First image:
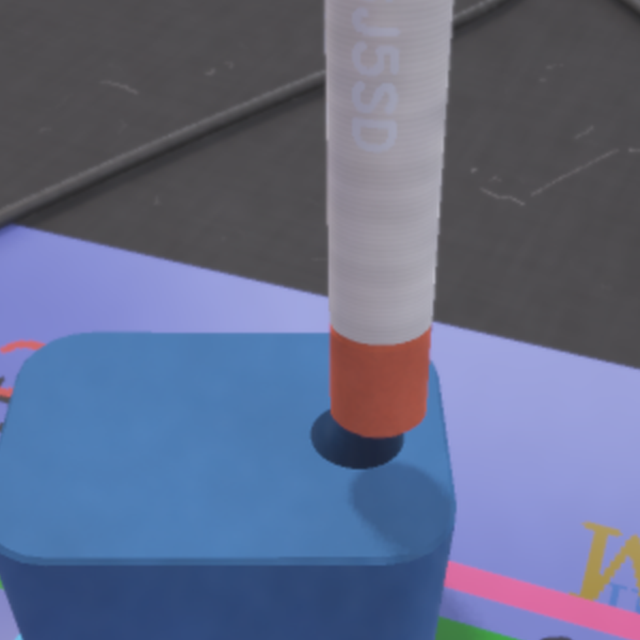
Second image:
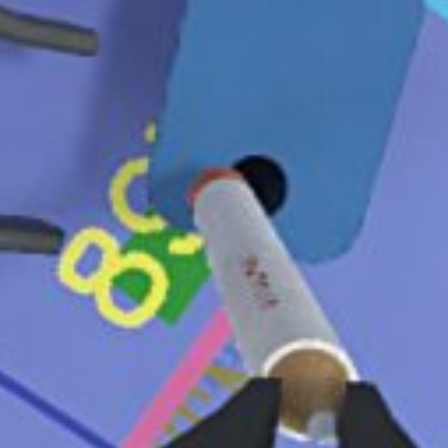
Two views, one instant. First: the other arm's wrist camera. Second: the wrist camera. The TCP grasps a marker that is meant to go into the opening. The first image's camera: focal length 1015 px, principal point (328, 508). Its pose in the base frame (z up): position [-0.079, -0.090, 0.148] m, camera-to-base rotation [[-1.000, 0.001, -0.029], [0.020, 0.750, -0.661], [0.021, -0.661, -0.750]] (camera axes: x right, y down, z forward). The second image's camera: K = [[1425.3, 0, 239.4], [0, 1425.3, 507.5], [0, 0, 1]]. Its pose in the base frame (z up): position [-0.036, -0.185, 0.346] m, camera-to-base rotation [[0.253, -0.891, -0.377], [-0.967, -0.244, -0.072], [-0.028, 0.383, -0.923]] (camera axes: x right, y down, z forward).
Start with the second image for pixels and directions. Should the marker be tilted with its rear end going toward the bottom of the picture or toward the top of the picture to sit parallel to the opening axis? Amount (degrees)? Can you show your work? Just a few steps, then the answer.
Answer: Leading end at (219, 197)
50 mm back along its center line: (244, 251)
If it were straight, that would be at (207, 251)
The difference has a component of 0.5 px toward the bottom of the picture
At about 5.88 px/mm, that's 0.5 / 5.88 = 0.1 mm
Its rear end leans asin(0.1 / 50) = 0° that way
Final answer: 0°
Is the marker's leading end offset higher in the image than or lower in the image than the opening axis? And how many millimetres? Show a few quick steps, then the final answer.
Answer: Leading end at (219, 197), opening at (256, 187)
Gap along the axis ≈ 10.8 mm
Pushed straight in, it lands at (221, 188)
Its miss has a component of 0.5 px toward the bottom of the picture
Scale that way ≈ 4.85 px/mm
Offset = 0.5 / 4.85 = 0.1 mm
Final answer: Lower, 0.1 mm
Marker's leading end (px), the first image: (378, 413)
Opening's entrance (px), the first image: (357, 435)
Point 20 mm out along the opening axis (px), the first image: (364, 323)
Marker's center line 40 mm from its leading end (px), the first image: (386, 102)
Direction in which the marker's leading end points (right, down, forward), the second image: [-0.10, -0.38, 0.92]
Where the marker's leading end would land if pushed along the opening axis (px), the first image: (373, 470)
